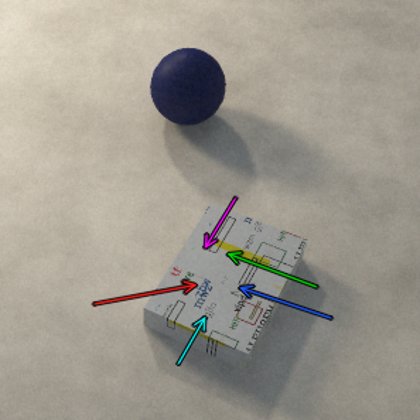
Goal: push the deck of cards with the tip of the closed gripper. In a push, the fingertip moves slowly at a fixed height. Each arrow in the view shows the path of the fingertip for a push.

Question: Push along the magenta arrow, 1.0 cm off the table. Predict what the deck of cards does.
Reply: It slides, and turns counterclockwise by about 20° (seen from above).
